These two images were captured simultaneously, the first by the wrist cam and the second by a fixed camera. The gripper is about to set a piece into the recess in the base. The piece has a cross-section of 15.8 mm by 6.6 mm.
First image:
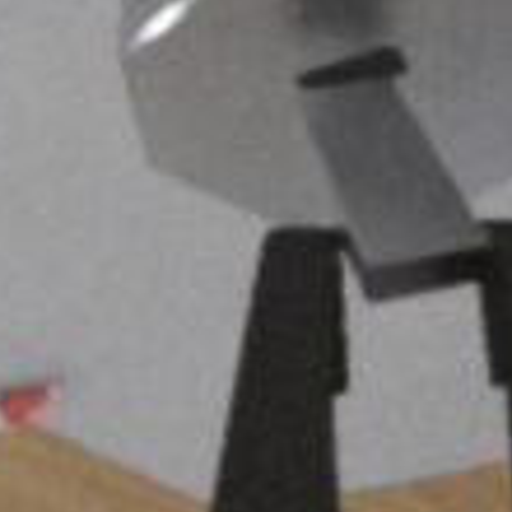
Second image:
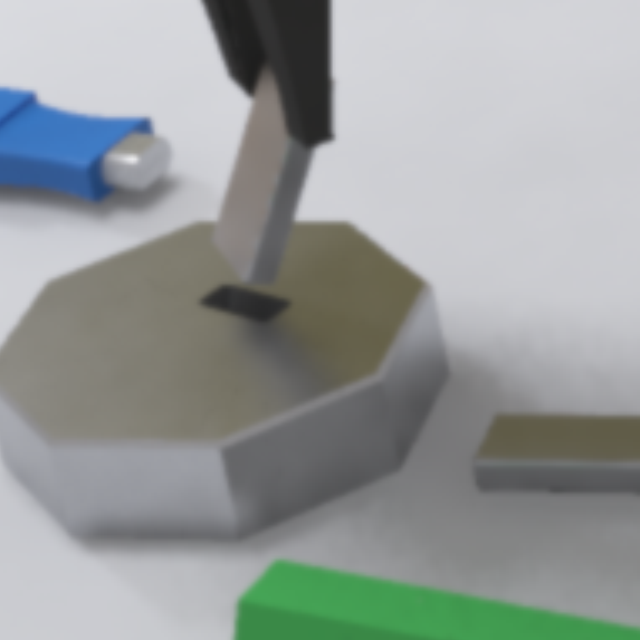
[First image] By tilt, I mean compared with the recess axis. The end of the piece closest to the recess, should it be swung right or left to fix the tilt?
It should be swung right.
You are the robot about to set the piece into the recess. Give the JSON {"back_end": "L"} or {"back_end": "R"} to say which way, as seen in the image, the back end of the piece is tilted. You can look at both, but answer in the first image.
{"back_end": "R"}
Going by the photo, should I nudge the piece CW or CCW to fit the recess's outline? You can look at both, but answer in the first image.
Nudge it 25° CCW.
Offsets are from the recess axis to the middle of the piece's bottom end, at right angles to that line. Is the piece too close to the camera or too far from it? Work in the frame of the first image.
Too close
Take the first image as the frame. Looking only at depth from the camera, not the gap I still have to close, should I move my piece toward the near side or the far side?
Toward the far side.
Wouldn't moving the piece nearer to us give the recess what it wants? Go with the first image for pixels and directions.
No
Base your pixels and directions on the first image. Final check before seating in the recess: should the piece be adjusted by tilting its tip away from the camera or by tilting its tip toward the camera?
It should be adjusted by tilting its tip 22° toward the camera.
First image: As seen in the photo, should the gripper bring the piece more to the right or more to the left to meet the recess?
It should bring it more to the right.
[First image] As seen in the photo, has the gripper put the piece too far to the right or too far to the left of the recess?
It has put it too far to the left.
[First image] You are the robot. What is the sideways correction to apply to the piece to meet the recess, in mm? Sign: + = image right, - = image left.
+1.9 mm
